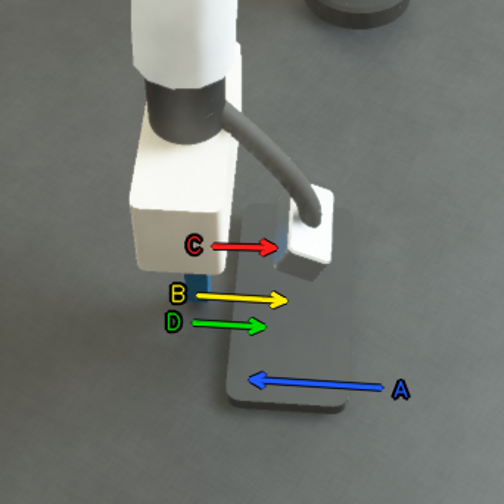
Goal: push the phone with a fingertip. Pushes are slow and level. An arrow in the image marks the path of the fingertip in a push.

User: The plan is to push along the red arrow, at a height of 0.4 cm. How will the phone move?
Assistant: It slides, and turns clockwise by about 15° (seen from above).
